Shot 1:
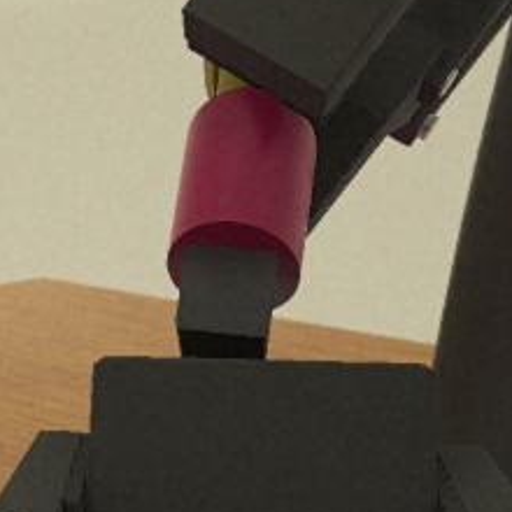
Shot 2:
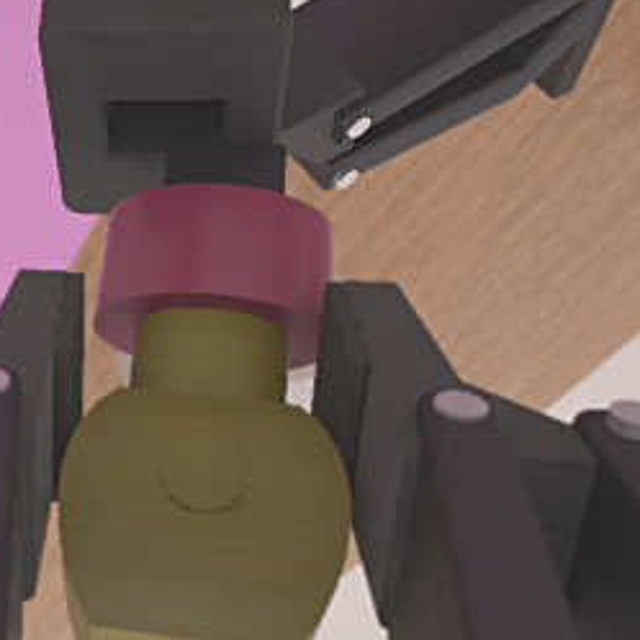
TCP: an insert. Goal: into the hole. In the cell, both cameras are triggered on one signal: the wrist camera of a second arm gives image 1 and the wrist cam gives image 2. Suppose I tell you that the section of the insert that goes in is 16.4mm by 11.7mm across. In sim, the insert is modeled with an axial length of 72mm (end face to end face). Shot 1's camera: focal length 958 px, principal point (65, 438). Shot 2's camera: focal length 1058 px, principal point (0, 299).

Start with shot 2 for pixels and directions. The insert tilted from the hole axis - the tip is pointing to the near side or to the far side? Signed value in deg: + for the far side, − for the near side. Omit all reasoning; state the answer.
6
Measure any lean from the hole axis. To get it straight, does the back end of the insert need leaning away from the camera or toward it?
Away from the camera
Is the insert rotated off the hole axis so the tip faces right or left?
Right
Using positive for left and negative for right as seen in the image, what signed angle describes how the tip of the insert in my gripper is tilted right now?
-3°
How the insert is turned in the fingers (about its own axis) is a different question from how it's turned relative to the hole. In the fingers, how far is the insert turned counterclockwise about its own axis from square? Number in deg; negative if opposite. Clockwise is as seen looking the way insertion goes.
0
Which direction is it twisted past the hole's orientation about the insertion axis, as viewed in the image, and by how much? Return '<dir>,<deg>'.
clockwise,2
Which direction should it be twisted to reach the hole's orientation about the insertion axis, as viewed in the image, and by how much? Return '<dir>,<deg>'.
counterclockwise,2
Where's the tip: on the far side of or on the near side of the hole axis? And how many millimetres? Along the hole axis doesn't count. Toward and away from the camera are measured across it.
5 mm to the far side
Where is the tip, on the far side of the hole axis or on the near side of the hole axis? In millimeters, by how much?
5 mm to the far side
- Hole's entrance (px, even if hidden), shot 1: (257, 387)
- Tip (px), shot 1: (221, 353)
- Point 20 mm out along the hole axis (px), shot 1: (260, 252)
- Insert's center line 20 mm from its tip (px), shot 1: (241, 216)
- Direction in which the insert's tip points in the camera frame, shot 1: [-0.17, 0.96, -0.22]
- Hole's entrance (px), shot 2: (165, 131)
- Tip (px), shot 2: (223, 167)
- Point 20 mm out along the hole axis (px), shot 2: (161, 247)
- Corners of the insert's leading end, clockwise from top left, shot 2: (171, 137), (283, 144), (273, 197), (168, 189)
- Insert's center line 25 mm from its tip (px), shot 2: (213, 305)
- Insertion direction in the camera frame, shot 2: [0.10, -0.86, 0.50]
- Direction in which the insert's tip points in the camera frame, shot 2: [0.18, -0.80, 0.57]
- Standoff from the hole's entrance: 3 mm
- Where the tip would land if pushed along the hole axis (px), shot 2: (223, 153)
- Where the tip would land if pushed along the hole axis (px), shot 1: (220, 371)
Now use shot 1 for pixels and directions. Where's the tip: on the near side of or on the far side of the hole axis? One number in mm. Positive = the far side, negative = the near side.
-9
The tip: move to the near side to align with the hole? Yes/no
No
